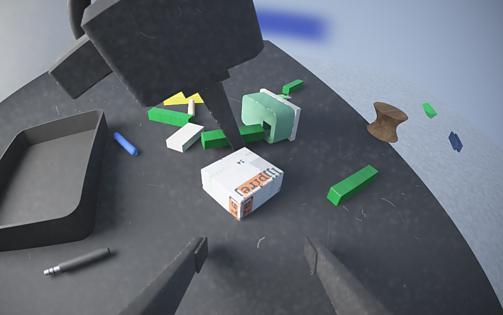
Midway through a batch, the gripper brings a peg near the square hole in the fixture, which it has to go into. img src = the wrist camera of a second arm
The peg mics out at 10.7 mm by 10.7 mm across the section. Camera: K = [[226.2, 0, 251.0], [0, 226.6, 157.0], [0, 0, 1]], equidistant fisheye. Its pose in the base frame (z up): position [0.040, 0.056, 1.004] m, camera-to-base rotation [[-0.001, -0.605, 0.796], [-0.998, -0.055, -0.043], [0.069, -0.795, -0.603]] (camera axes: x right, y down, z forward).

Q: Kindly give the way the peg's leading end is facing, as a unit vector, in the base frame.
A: [0.39, -0.92, 0.00]
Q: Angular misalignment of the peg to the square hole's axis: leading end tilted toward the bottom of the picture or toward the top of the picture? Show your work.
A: Leading end at (261, 131)
50 mm back along its center line: (209, 140)
If it were straight, that would be at (213, 146)
The difference has a component of 7.3 px toward the top of the picture
At about 1.18 px/mm, that's 7.3 / 1.18 = 6.2 mm
Its tail end leans asin(6.2 / 50) = 7° that way, so its leading end points toward the bottom of the picture
So: down
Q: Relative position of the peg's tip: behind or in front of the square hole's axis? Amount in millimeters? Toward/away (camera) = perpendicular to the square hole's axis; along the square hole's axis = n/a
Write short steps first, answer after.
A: Leading end at (261, 131), square hole at (266, 128)
Gap along the axis ≈ 4.2 mm
Pushed straight in, it lands at (265, 130)
Its miss has a component of 1.9 px away from the viewer
Scale that way ≈ 0.61 px/mm
Offset = 1.9 / 0.61 = 3.1 mm
So: 3.1 mm behind
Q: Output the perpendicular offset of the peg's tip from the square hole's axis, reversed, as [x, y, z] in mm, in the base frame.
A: [-1.5, -1.0, 2.8]
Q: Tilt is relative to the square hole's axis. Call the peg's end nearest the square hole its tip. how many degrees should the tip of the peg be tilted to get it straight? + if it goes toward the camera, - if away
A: -9°
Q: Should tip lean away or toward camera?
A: away
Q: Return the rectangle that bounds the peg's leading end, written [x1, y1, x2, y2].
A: [258, 123, 265, 139]
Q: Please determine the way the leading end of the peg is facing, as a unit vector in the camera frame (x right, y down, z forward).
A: [0.92, -0.19, 0.35]
